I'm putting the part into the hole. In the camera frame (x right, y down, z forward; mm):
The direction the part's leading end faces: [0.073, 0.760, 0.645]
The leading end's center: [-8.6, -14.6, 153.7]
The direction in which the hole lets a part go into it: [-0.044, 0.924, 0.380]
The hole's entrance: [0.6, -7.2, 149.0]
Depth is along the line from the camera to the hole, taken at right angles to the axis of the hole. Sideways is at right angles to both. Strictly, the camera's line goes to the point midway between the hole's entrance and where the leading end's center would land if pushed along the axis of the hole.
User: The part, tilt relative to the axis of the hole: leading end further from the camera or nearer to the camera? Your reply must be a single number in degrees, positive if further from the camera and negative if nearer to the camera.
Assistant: 18

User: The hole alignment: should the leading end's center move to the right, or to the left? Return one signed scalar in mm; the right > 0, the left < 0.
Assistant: 9.3

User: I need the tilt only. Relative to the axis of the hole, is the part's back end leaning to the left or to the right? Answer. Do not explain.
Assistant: left

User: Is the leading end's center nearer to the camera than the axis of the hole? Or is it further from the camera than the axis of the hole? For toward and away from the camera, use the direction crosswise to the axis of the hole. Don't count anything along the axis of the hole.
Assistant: further
